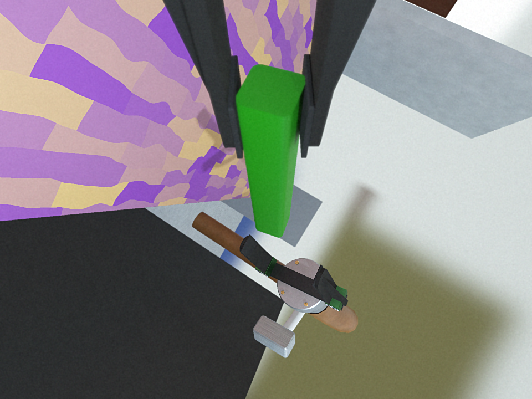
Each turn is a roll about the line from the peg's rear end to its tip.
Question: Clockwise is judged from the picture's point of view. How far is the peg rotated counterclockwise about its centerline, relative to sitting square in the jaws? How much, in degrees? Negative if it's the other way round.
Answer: -21
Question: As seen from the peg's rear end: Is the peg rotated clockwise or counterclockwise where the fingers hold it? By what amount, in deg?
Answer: 21° clockwise
